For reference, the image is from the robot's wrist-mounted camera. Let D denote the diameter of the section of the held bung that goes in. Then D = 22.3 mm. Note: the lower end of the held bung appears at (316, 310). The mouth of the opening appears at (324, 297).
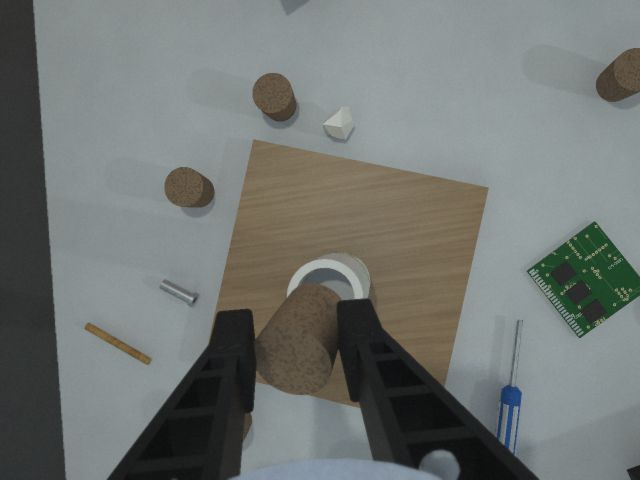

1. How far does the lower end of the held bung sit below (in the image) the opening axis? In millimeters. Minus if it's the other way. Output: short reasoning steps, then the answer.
Leading end at (316, 310), opening at (324, 297)
Gap along the axis ≈ 30.3 mm
Pushed straight in, it lands at (325, 301)
Its miss has a component of 3.6 px down in the image
Scale that way ≈ 2.59 px/mm
Offset = 3.6 / 2.59 = 1.4 mm
Answer: 1.4
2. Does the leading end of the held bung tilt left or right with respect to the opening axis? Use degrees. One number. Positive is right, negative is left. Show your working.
Leading end at (316, 310)
20 mm back along its center line: (298, 346)
If it were straight, that would be at (308, 318)
The difference has a component of 11.2 px left
At about 3.4 px/mm, that's 11.2 / 3.4 = 3.3 mm
Its rear end leans asin(3.3 / 20) = 9° that way, so its leading end points right
Answer: 9
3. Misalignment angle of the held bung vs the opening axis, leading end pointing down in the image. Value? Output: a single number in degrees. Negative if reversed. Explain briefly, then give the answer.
Leading end at (316, 310)
20 mm back along its center line: (298, 346)
If it were straight, that would be at (308, 318)
The difference has a component of 29.7 px down in the image
At about 3.44 px/mm, that's 29.7 / 3.44 = 8.6 mm
Its rear end leans asin(8.6 / 20) = 25° that way, so its leading end points up in the image
Answer: -25
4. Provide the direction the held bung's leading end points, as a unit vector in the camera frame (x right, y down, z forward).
[0.25, -0.41, 0.88]
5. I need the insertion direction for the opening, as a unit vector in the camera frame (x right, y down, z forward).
[0.09, 0.02, 1.00]
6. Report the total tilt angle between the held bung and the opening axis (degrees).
27
